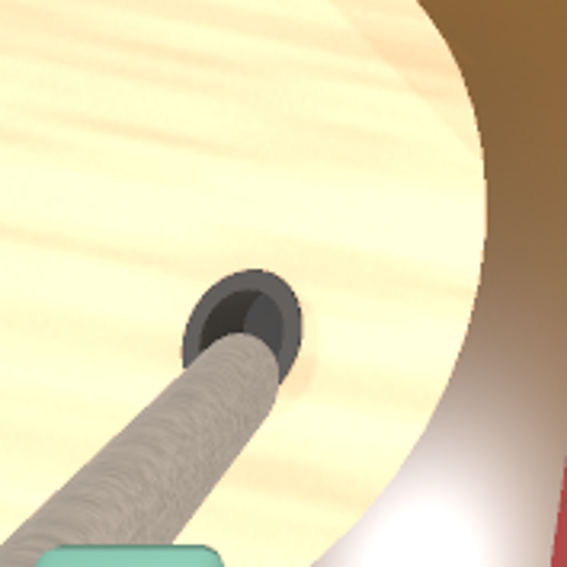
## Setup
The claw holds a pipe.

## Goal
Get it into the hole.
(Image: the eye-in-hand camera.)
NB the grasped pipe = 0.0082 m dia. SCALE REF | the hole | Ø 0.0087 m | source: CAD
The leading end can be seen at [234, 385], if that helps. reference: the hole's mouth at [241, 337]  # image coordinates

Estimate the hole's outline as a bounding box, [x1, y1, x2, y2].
[199, 289, 283, 387]
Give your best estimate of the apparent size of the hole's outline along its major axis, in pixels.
102
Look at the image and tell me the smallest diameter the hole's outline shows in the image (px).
80
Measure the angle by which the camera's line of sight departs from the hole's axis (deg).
11
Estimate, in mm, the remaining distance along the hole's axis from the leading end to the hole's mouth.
Can't tell exactly when looking along the axis: about 6 to 20 mm. A side view would settle it.
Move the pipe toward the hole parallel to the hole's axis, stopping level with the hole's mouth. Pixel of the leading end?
[265, 370]
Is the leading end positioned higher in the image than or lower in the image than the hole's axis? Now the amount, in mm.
2.9 mm lower
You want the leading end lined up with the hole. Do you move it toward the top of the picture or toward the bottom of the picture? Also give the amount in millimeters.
2.9 mm up
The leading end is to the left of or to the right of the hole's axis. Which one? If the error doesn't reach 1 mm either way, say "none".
Right
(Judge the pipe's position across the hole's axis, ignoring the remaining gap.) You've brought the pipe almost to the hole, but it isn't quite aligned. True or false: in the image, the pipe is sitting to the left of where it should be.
False
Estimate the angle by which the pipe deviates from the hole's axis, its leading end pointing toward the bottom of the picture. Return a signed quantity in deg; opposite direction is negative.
-13
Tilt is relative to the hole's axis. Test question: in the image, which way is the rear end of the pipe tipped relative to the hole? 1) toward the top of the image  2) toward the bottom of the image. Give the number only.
2
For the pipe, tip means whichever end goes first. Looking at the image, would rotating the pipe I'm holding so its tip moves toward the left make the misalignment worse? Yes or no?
No
